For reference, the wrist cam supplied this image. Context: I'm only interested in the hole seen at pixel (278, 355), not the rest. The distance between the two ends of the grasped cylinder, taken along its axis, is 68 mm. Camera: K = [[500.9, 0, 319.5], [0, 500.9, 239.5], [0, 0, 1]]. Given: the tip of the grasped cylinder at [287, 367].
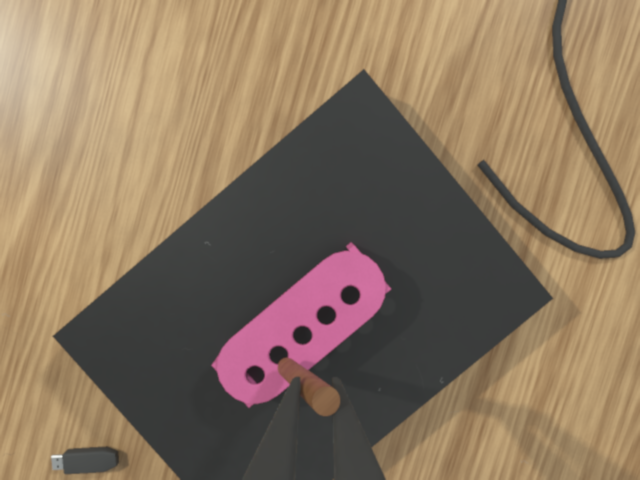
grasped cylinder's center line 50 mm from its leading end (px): [312, 389]
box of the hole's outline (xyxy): [268, 346, 288, 365]
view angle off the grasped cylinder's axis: 12°
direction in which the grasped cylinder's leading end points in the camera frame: [-0.22, 0.11, 0.97]
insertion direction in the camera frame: [0.00, -0.06, 1.00]
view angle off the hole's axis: 17°
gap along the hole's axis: 8.3 mm
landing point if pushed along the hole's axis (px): [288, 361]

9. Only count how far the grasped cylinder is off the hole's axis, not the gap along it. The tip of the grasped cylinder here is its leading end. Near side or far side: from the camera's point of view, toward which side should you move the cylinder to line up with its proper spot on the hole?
Near side

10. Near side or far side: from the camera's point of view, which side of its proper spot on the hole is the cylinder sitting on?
Far side

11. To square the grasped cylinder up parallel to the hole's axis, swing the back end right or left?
left

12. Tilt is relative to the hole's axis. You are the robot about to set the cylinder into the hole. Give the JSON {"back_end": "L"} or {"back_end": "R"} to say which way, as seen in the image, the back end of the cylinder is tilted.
{"back_end": "R"}

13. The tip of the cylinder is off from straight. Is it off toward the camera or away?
away

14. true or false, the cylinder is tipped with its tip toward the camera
false

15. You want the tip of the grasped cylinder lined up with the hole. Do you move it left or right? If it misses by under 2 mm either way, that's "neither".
left

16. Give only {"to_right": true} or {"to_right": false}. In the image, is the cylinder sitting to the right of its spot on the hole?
{"to_right": true}
